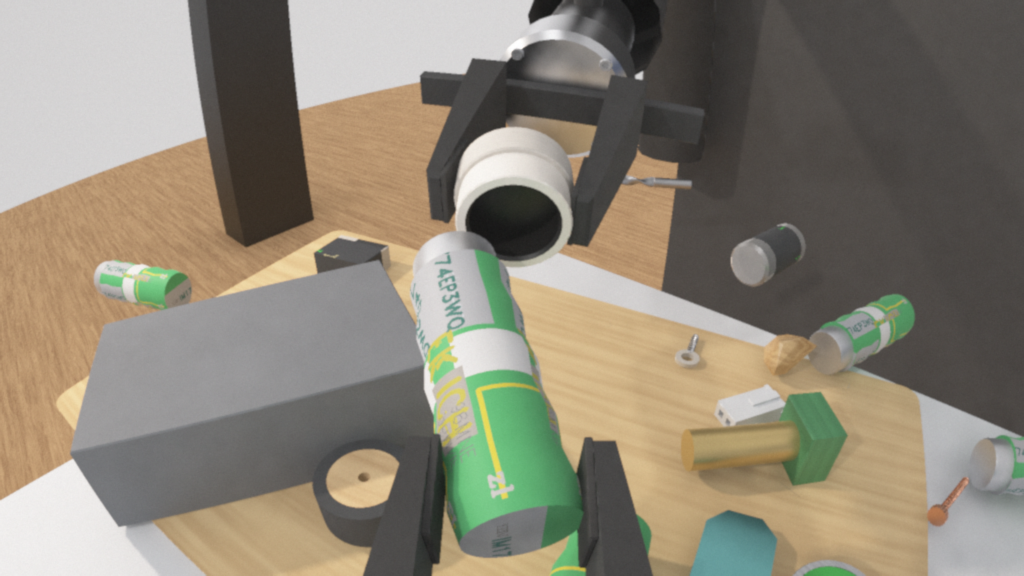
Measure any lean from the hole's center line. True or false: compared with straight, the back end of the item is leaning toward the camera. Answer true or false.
true
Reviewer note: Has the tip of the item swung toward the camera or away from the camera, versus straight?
The tip has swung 1.8° away from the camera.
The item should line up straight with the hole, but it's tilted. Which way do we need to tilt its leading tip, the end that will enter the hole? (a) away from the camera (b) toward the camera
b
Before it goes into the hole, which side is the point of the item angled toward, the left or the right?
It's angled toward the left.
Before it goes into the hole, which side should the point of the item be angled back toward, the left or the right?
It should be angled back toward the right.
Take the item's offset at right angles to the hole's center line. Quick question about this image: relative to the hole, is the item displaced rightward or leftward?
It's displaced leftward.
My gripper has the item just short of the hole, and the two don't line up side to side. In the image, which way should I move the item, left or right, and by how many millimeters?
Right, 15.6 mm
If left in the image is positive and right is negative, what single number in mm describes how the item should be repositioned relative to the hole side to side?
-15.6 mm
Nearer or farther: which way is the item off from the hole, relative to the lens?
Farther
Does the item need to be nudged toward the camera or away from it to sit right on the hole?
Toward it
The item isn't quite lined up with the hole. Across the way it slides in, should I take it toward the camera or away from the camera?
toward
